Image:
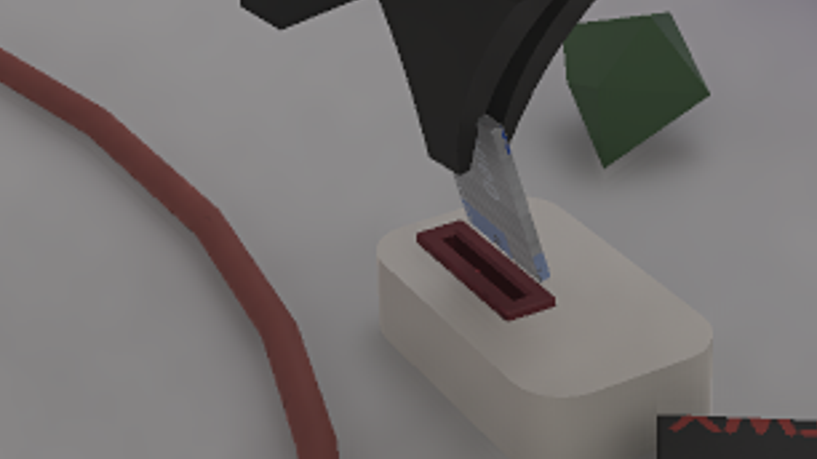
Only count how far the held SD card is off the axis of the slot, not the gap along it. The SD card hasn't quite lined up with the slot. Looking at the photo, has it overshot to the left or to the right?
It has overshot to the right.
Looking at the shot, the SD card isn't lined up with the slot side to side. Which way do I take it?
Left
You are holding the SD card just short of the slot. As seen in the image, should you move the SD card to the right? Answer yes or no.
No
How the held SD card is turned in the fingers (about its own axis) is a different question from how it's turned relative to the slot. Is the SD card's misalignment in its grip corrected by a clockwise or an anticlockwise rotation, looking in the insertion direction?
Anticlockwise
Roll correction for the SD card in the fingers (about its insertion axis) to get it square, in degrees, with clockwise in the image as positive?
-17°
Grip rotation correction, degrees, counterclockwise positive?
+17°
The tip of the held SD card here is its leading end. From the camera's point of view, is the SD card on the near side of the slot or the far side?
The near side.
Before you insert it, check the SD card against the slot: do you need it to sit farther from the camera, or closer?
Farther
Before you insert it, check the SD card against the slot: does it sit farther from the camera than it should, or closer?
Closer
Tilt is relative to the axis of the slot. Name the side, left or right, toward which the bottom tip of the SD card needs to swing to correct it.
left
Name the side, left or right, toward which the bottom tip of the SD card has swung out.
right
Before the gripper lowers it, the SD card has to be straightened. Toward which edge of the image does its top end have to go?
Right
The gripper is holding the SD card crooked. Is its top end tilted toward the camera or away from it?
toward
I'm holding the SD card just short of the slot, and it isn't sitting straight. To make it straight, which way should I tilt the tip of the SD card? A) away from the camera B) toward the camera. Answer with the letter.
B
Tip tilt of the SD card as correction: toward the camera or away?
As correction, the tip should be tilted 8° toward the camera.
